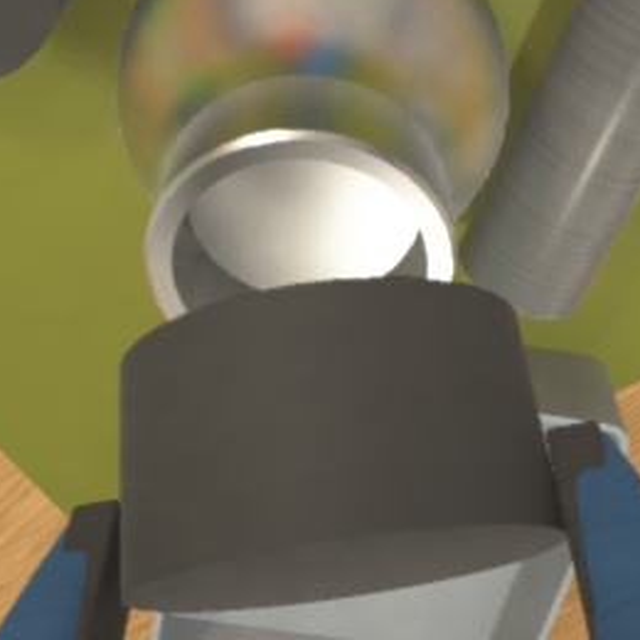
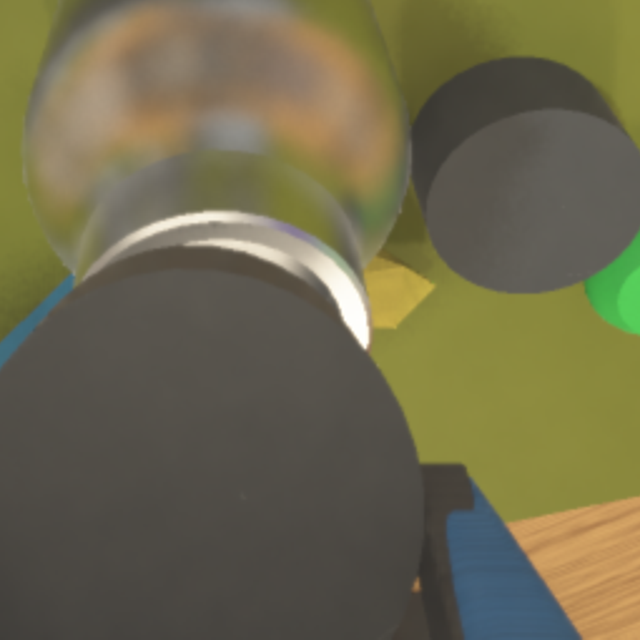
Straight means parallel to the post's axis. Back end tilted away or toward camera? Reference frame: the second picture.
toward
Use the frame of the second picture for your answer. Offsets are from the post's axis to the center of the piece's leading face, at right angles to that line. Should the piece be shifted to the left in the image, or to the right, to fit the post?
It should be shifted to the right.
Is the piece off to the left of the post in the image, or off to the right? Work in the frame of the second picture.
It's off to the left.
